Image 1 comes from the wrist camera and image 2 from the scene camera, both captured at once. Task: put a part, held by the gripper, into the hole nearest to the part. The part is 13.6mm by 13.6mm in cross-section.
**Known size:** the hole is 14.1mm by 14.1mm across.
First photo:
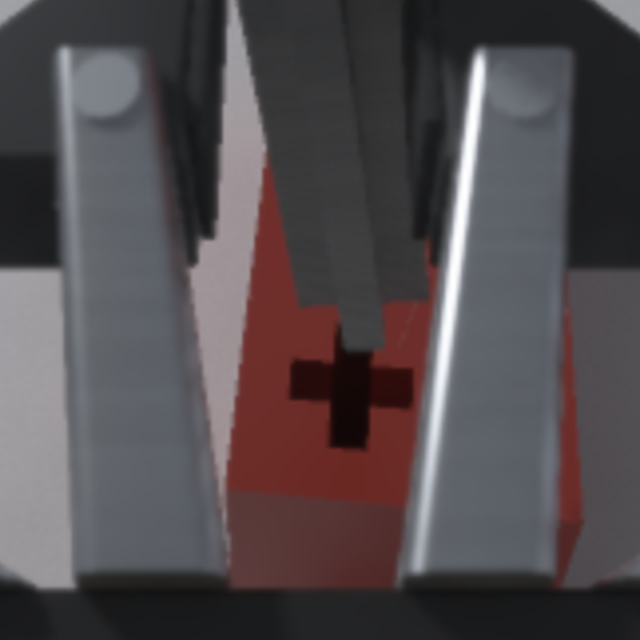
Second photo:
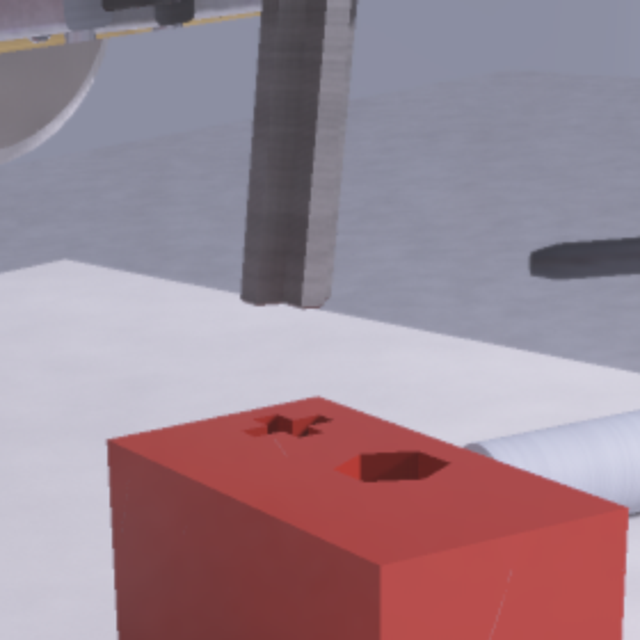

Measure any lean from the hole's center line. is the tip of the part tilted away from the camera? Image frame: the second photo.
no

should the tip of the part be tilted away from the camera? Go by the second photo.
yes

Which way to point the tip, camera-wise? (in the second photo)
Away from the camera.

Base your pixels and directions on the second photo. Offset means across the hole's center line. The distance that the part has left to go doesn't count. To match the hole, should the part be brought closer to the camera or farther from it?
Farther

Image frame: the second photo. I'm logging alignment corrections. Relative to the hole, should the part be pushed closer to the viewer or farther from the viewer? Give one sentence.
It should be pushed farther from the viewer.

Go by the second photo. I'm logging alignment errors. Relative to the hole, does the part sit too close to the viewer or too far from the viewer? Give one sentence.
It sits too close to the viewer.

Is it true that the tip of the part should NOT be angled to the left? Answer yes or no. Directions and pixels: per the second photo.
yes

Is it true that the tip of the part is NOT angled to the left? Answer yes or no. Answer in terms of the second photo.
no
